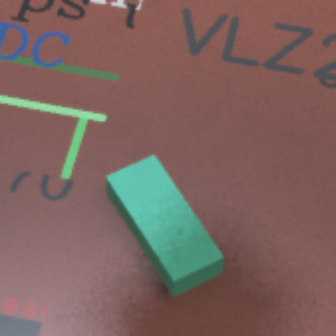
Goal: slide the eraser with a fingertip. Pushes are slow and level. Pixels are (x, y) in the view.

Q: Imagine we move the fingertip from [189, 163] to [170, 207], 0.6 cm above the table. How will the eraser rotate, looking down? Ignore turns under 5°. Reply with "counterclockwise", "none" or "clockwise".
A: counterclockwise
